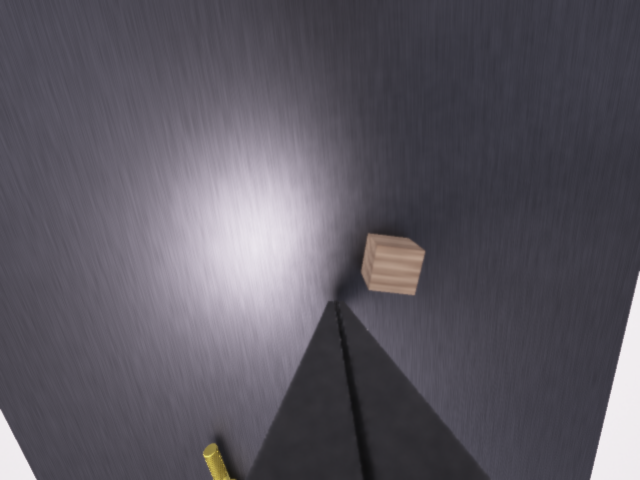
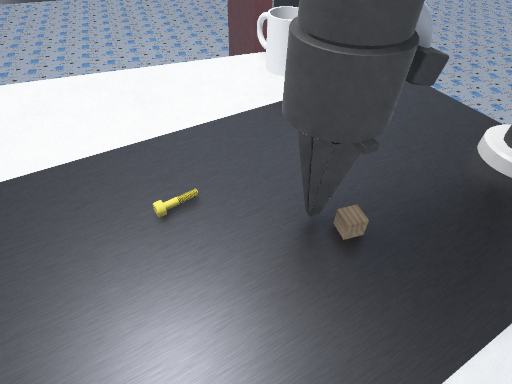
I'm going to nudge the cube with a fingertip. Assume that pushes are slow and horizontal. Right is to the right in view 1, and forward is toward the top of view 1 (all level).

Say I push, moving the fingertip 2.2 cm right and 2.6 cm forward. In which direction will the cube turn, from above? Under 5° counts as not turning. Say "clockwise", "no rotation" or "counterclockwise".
clockwise

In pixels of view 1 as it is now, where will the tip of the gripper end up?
(383, 261)
